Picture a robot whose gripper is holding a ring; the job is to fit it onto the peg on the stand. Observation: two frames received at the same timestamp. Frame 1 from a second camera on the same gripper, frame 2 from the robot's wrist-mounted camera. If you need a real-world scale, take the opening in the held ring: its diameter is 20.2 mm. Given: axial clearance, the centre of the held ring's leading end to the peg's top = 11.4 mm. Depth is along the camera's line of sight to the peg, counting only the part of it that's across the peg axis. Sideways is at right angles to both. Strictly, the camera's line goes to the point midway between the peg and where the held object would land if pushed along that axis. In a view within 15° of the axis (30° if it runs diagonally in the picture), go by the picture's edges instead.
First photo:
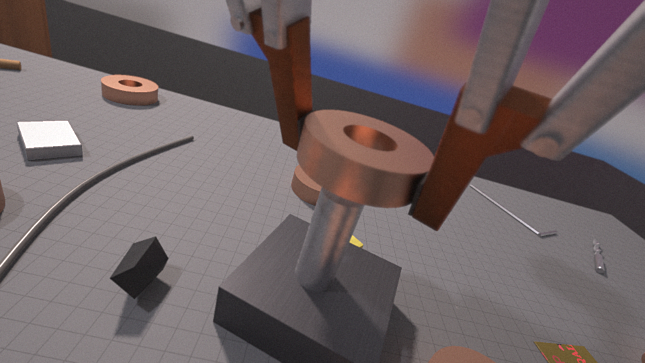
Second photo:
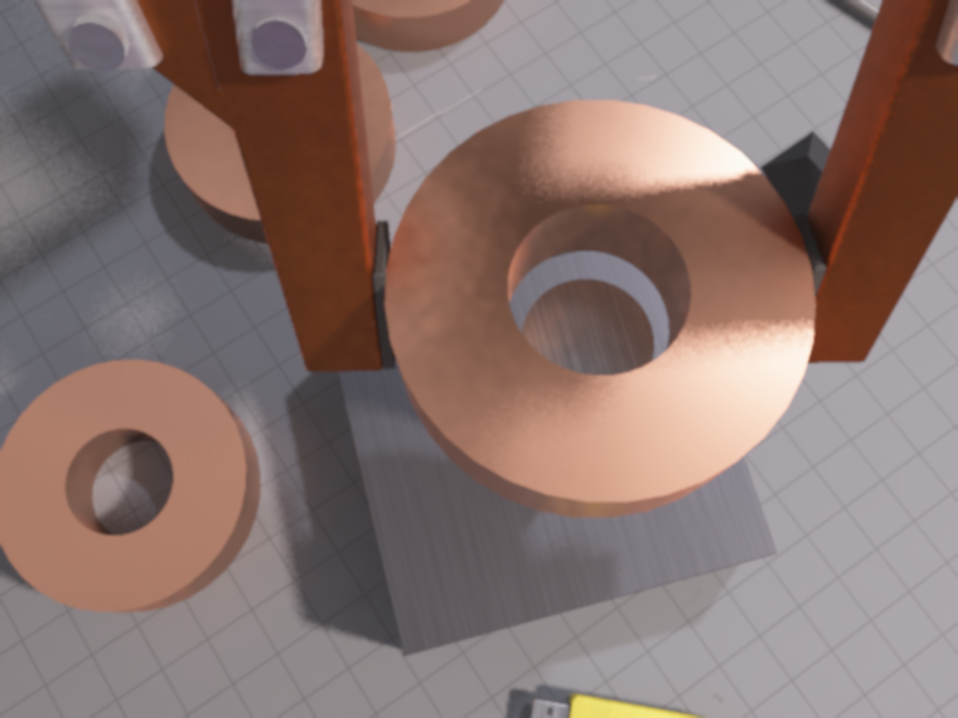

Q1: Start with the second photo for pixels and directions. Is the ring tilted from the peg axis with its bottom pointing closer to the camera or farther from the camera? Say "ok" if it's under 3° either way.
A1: ok
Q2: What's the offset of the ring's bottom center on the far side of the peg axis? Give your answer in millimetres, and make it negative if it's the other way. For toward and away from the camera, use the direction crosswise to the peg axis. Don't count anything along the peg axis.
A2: -1.9
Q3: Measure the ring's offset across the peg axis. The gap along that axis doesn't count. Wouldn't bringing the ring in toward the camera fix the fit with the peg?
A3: No
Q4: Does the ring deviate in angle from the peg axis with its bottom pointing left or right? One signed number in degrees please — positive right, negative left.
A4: 1
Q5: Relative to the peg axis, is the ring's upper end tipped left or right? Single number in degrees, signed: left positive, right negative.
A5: 1
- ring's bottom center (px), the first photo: (358, 169)
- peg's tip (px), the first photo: (344, 193)
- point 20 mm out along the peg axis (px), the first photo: (360, 147)
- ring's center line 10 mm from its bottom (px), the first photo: (367, 145)
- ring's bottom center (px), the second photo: (587, 326)
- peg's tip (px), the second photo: (587, 341)
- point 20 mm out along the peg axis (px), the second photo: (608, 292)
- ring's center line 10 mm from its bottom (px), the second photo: (596, 298)
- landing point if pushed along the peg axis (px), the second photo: (577, 351)
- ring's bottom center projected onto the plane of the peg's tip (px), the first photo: (349, 194)
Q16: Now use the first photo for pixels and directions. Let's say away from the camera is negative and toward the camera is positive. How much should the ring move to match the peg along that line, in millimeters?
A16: +0.7 mm
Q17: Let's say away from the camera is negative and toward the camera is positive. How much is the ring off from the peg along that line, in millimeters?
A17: -0.7 mm
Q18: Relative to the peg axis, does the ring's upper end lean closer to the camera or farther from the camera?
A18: closer
